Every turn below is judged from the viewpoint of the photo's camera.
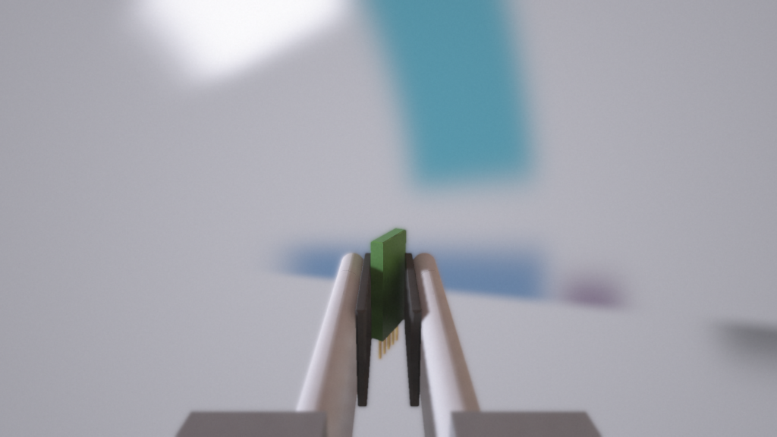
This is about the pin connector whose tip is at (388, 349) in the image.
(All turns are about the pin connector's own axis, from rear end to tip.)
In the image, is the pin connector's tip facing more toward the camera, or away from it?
Away
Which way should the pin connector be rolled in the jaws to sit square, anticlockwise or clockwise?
Anticlockwise
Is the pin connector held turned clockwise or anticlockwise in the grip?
Clockwise
